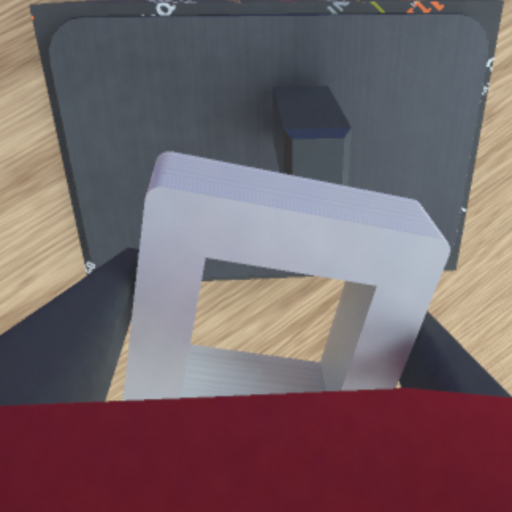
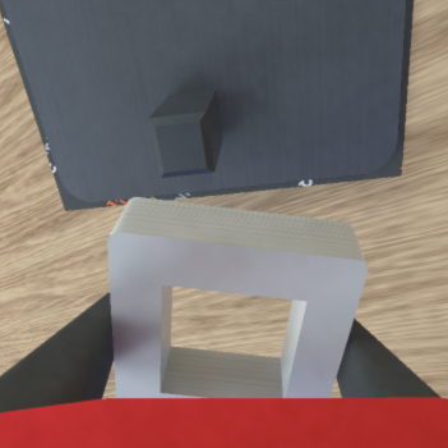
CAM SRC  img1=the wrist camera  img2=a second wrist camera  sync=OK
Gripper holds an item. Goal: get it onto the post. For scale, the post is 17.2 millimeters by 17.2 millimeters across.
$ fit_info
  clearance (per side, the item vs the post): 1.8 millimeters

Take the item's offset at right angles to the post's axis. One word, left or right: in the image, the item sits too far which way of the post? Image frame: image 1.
left
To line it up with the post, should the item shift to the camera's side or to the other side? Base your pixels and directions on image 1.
the other side
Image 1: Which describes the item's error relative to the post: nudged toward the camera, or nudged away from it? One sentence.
It's nudged toward the camera.
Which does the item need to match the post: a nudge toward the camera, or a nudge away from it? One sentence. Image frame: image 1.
It needs a nudge away from the camera.
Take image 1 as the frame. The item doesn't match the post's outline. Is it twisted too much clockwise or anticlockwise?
clockwise
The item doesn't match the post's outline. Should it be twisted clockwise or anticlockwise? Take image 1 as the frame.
anticlockwise
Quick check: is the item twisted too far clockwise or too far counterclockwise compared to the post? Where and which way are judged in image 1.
clockwise
